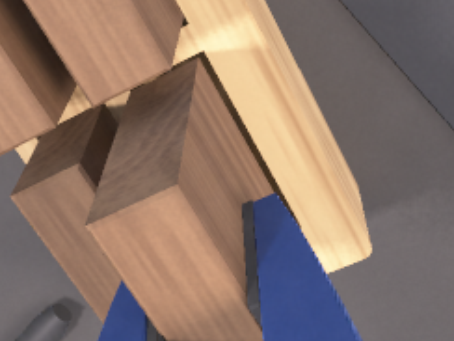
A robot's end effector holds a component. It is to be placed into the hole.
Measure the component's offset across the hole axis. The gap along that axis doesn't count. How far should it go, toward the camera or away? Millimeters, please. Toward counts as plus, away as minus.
-1 mm
